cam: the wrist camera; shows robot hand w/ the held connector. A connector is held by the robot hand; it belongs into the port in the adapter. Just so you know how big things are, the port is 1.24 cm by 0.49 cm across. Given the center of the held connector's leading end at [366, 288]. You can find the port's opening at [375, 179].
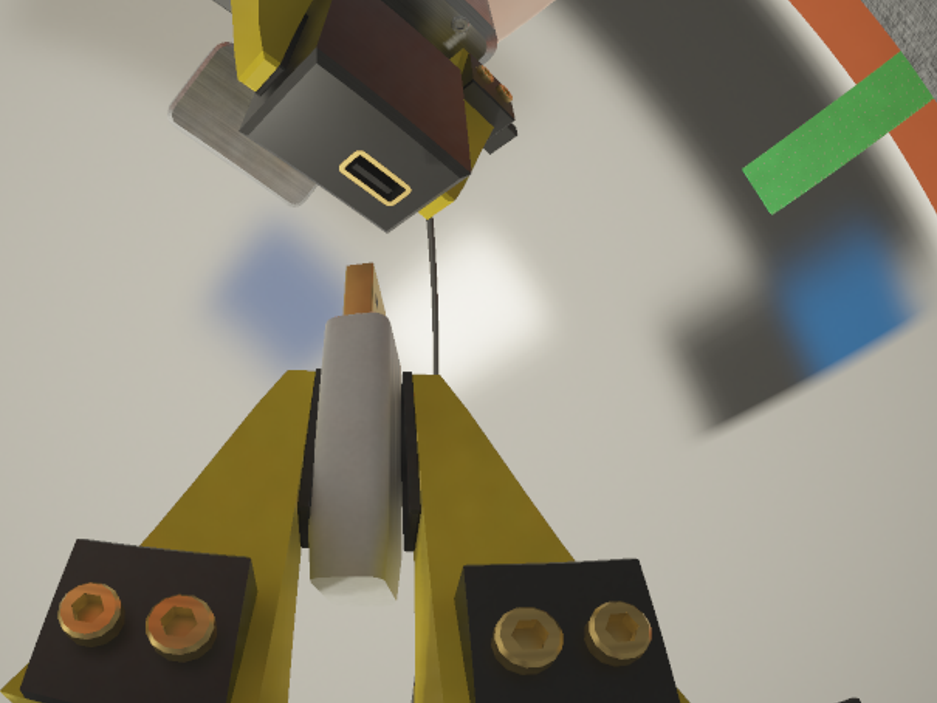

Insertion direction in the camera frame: [0.09, -0.82, 0.56]
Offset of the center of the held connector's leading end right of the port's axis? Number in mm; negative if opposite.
0.3
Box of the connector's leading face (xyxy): [345, 261, 385, 314]
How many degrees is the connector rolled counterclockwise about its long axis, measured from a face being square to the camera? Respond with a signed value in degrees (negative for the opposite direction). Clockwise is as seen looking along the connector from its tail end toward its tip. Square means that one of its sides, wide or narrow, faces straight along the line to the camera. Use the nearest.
12
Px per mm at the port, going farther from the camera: 4.0
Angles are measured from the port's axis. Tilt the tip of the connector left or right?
Right
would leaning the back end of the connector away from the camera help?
yes
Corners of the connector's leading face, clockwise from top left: [345, 264], [373, 261], [385, 311], [360, 314]
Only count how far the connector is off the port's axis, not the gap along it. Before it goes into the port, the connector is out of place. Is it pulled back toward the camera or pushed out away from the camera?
Pushed out
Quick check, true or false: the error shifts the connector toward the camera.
False
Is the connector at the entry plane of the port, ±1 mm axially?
No
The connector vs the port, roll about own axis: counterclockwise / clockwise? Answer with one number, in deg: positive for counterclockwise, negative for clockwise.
-37
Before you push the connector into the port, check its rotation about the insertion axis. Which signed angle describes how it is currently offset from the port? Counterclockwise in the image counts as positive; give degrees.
-37°
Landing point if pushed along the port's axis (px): [376, 185]
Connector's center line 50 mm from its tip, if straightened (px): [335, 595]
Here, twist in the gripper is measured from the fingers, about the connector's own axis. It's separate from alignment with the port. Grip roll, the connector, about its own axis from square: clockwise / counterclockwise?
Counterclockwise
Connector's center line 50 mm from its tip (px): [355, 591]
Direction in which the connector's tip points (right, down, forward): [0.04, -0.79, 0.61]
